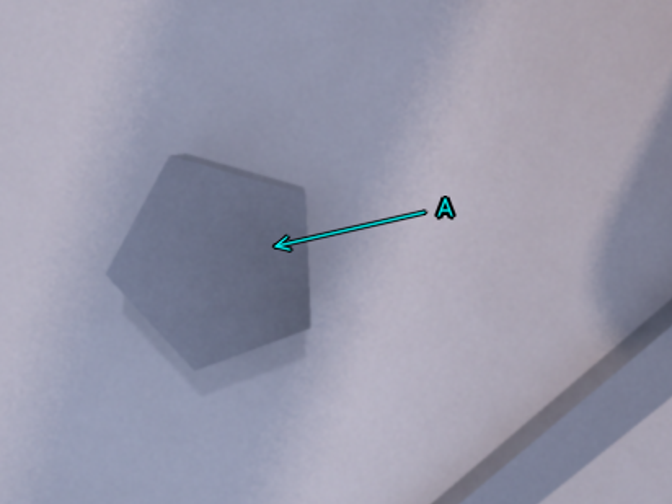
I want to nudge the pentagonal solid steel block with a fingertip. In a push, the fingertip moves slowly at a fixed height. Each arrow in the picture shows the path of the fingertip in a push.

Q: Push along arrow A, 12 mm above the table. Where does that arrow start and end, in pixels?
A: From (424, 212) to (275, 246)

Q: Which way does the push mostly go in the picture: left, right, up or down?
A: left

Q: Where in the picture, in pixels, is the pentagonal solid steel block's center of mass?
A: (222, 259)

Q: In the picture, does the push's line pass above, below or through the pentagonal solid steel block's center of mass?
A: Through it

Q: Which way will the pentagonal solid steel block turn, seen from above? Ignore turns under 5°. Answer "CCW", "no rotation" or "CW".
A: no rotation
